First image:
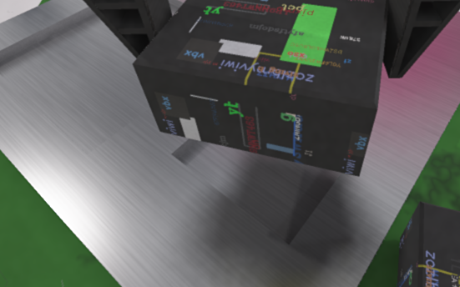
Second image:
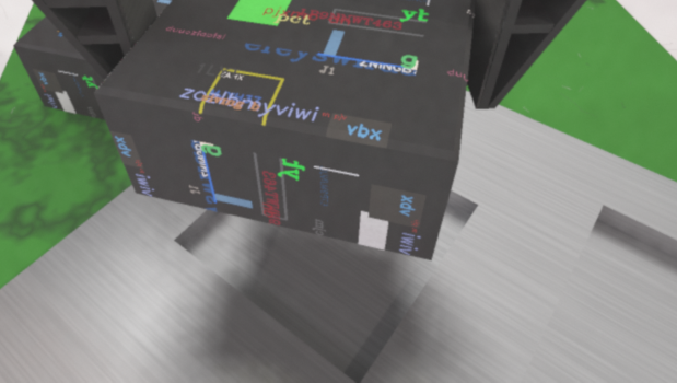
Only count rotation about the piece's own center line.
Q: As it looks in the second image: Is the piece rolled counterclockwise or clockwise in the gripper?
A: clockwise
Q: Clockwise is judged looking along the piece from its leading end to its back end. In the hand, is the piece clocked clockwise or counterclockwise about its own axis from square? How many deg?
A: counterclockwise, 16 degrees
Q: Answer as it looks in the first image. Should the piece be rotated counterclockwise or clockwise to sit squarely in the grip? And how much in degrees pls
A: counterclockwise, 16 degrees
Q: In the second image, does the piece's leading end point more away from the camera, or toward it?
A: away
